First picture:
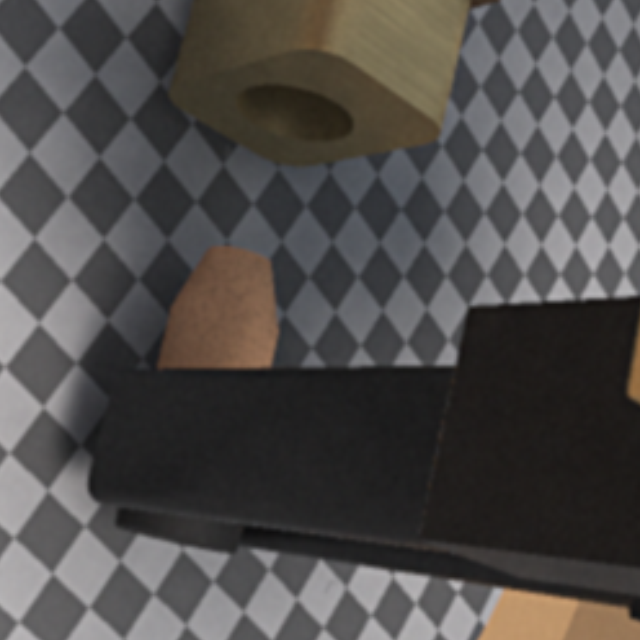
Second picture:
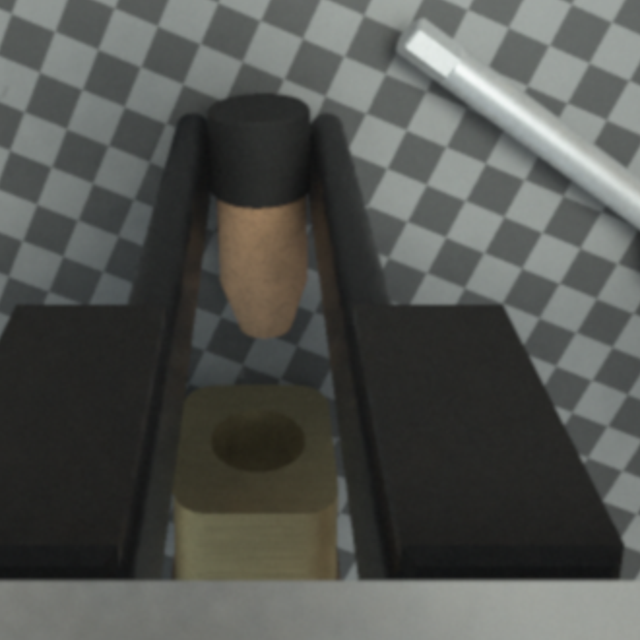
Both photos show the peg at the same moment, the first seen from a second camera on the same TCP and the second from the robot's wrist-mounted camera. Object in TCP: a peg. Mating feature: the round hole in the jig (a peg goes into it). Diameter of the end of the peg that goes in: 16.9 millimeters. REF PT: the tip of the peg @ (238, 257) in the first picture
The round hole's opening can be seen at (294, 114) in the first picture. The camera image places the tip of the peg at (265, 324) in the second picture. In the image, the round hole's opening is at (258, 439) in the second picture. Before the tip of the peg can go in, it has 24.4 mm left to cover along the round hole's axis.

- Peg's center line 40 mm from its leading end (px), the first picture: (181, 509)
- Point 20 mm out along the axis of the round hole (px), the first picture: (265, 232)
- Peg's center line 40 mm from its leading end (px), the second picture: (258, 131)
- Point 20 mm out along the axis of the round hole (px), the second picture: (258, 352)
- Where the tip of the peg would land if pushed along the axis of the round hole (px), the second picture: (265, 429)
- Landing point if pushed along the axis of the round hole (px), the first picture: (274, 113)

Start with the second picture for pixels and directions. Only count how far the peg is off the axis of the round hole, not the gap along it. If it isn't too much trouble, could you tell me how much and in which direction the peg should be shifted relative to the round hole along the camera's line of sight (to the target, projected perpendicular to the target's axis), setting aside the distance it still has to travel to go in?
3.0 mm toward the camera

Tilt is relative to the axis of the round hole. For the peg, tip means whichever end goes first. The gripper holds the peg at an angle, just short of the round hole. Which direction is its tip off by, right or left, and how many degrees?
Right, 2 degrees

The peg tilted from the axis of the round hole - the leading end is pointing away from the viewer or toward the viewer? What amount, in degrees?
0°

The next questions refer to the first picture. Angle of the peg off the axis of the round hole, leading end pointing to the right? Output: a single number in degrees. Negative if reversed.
-1

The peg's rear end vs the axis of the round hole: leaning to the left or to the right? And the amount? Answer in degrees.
Right, 1°
